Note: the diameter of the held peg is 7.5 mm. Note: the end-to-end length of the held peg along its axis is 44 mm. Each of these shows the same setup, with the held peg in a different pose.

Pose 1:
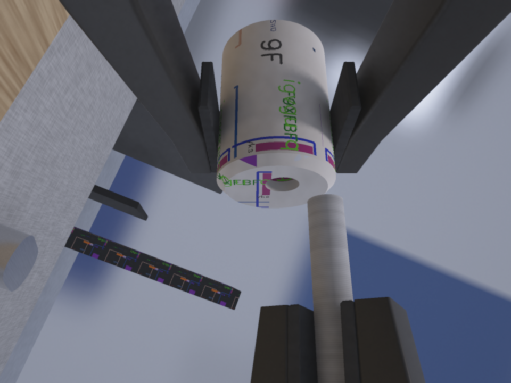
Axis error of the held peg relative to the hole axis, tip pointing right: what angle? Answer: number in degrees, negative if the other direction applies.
0
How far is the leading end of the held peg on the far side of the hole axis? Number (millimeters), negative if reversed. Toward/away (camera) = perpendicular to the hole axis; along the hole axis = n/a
-4.2
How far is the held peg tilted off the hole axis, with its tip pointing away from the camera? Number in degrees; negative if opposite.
0
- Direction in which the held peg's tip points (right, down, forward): [0.00, -0.91, 0.40]

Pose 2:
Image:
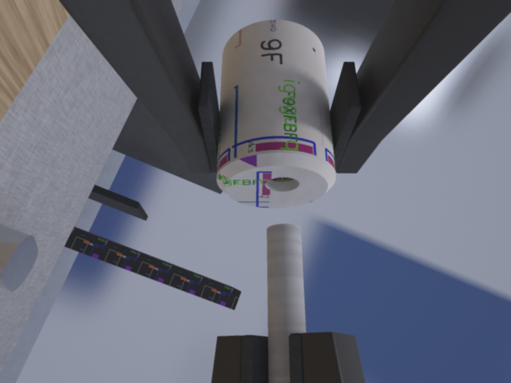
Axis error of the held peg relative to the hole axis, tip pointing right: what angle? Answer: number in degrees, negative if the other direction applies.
0
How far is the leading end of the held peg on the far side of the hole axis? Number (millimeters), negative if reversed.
0.0
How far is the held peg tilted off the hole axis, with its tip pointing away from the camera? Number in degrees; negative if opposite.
0
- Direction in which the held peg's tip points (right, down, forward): [0.00, -0.91, 0.40]

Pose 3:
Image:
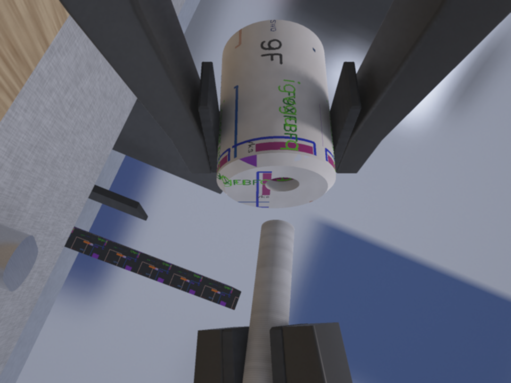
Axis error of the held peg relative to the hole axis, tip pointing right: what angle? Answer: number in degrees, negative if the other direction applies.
6
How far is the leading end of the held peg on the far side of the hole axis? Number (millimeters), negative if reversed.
1.8
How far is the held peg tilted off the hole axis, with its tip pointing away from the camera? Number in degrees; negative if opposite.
12
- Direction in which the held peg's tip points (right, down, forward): [0.11, -0.81, 0.58]

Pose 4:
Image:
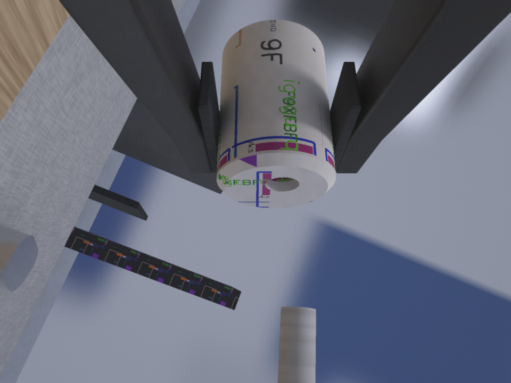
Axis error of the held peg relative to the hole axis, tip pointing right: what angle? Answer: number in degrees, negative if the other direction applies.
4
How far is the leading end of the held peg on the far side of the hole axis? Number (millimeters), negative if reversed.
5.1
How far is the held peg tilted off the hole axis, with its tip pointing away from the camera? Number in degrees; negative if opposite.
-1
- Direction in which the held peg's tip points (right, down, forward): [0.07, -0.92, 0.38]

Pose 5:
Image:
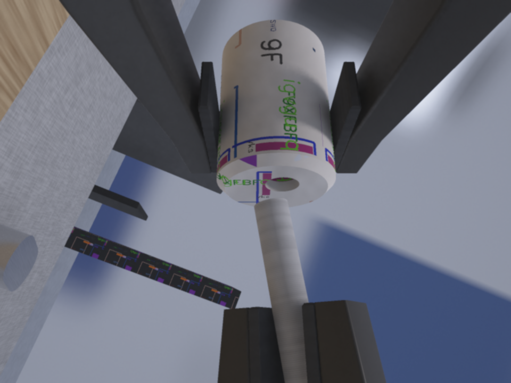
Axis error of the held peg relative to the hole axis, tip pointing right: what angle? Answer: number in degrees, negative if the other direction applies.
-9
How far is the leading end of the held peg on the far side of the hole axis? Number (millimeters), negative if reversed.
-2.0
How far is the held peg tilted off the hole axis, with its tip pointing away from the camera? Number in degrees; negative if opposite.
-4
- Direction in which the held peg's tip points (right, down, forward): [-0.17, -0.92, 0.35]
